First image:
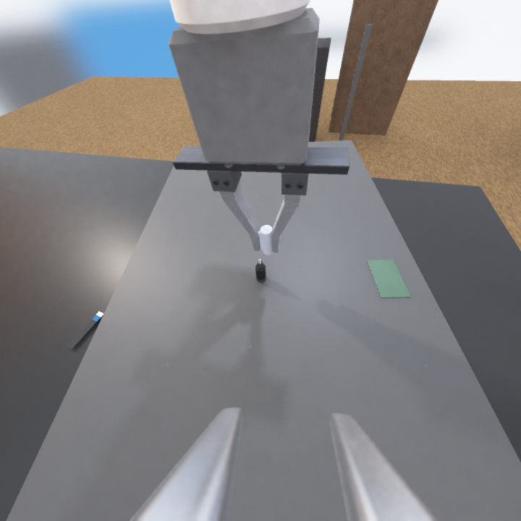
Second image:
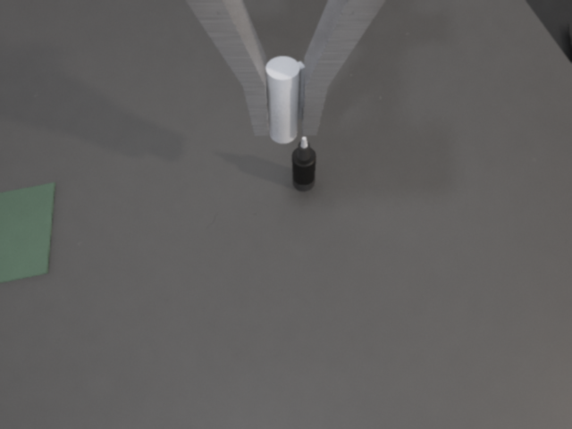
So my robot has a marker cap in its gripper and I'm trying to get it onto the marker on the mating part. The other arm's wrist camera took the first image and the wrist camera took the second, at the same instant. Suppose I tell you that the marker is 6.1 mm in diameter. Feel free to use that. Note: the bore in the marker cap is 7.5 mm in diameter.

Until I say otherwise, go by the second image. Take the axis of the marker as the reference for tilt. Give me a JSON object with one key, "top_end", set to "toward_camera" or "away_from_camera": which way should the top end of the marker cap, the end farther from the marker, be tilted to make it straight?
{"top_end": "toward_camera"}
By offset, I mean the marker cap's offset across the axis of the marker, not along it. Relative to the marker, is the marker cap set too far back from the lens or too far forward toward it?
Too far forward toward the lens, 5 mm.
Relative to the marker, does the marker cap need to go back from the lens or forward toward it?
Back from the lens, 5 mm.
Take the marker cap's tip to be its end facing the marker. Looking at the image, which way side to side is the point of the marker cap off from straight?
Left
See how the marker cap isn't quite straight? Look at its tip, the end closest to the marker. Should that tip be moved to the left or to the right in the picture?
Right
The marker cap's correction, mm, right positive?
9 mm
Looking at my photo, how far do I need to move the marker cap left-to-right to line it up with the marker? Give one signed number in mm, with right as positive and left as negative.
+9 mm
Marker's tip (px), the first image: [259, 259]
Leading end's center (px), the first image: [268, 250]
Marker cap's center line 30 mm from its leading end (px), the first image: [266, 231]
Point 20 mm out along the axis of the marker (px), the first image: [258, 247]
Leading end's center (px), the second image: [283, 133]
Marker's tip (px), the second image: [304, 138]
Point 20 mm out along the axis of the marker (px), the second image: [304, 107]
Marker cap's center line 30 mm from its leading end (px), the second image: [282, 74]
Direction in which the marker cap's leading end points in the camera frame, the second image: [0.00, 0.47, 0.89]
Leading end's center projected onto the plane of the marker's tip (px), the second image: [284, 147]
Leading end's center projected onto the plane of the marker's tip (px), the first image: [268, 256]
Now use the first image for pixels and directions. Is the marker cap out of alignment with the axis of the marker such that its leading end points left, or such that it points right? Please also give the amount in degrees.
Right, 3°
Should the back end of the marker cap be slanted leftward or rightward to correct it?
It should be slanted rightward.
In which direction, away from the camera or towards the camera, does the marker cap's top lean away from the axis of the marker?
Towards
